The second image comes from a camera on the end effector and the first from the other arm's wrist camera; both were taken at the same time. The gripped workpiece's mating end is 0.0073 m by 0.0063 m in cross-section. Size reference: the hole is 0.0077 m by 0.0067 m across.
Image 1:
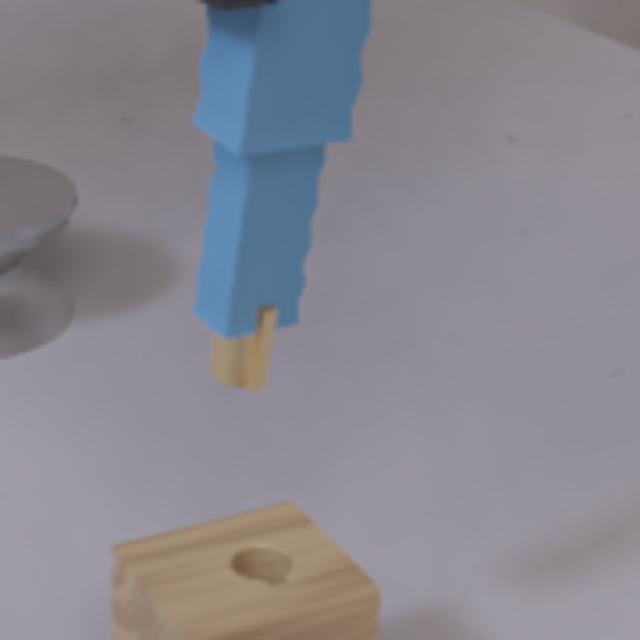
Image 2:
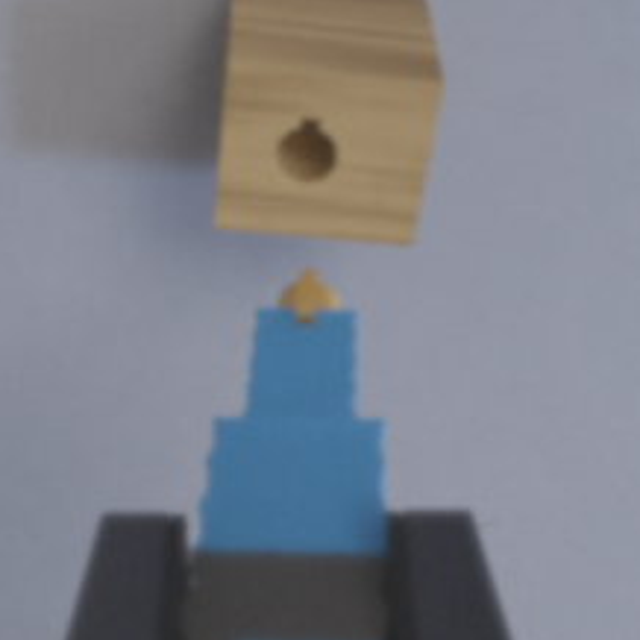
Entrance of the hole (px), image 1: (261, 562)
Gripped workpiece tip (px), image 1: (237, 372)
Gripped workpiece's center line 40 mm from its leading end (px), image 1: (288, 24)
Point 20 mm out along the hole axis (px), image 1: (267, 398)
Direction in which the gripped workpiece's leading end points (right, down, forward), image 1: [-0.14, 0.92, 0.38]
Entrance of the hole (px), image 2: (305, 156)
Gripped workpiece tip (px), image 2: (308, 306)
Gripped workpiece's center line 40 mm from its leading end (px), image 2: (292, 544)
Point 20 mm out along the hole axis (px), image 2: (309, 253)
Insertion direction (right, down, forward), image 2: [0.01, -0.63, 0.78]
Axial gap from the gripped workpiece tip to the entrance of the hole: 20.4 mm
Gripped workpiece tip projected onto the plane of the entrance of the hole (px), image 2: (304, 205)
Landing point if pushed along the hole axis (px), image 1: (232, 536)

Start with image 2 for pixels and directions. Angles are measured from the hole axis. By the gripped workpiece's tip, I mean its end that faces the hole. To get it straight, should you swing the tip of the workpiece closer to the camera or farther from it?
closer

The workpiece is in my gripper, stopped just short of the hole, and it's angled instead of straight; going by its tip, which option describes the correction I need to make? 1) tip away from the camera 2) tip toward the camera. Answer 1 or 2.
2

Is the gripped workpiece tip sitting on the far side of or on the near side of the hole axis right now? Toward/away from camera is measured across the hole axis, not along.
Far side

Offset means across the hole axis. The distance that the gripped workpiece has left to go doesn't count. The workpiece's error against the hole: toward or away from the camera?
Away

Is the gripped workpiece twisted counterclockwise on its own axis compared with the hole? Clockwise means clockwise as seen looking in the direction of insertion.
Yes

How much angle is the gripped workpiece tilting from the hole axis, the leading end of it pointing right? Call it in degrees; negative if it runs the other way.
+3

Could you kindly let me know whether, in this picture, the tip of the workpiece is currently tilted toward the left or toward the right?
The tip is tilted toward the right.

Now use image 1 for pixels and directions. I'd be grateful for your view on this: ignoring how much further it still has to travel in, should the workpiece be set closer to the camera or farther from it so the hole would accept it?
closer

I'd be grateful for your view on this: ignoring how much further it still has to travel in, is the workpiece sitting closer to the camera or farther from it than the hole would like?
farther
